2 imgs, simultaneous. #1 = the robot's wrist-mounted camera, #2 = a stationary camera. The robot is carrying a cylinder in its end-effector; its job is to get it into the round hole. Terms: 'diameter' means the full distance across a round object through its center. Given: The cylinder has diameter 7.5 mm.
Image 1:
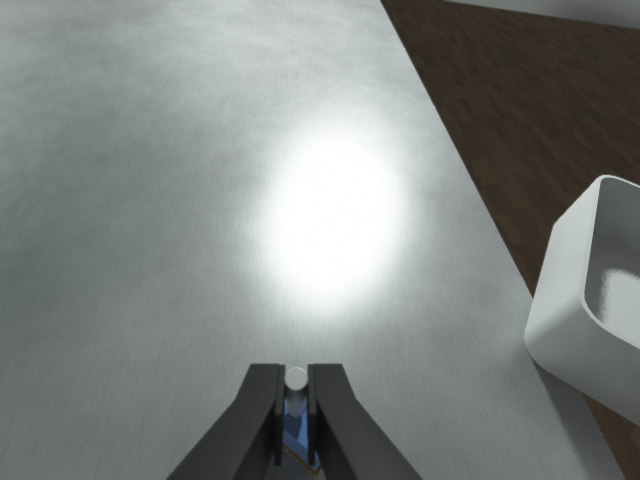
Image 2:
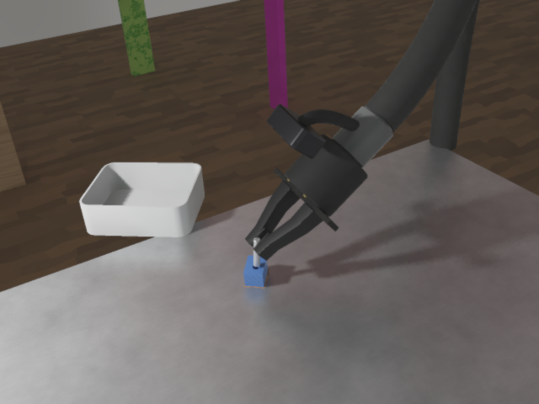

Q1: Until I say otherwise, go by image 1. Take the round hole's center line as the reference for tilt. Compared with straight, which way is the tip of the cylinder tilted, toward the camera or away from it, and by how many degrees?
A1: Away from the camera, 6°
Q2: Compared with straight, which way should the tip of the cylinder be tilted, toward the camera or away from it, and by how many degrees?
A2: Toward the camera, 6°
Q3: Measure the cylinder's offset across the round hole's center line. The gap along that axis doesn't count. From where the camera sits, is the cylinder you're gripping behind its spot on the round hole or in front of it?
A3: In front
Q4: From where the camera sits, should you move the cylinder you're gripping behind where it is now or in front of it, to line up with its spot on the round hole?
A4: Behind
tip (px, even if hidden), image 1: (295, 406)
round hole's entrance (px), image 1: (296, 407)
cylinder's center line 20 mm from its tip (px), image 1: (296, 393)
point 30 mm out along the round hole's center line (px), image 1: (296, 376)
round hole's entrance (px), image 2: (256, 266)
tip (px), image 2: (256, 264)
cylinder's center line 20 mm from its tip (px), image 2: (256, 251)
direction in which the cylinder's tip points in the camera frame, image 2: [-0.02, 0.82, 0.57]
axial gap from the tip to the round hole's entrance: 2.7 mm
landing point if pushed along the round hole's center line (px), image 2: (256, 266)
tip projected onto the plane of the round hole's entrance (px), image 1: (295, 409)
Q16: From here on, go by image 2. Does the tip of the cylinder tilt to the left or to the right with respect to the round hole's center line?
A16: left
